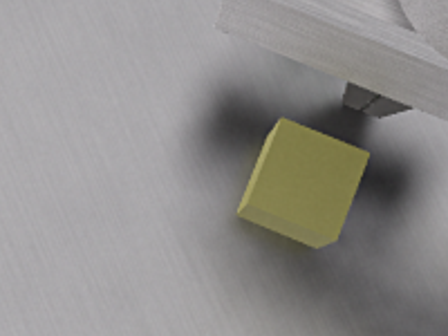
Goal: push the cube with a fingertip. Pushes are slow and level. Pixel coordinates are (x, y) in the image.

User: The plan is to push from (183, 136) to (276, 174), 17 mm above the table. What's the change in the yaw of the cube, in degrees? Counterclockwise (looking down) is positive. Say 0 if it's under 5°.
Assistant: 0
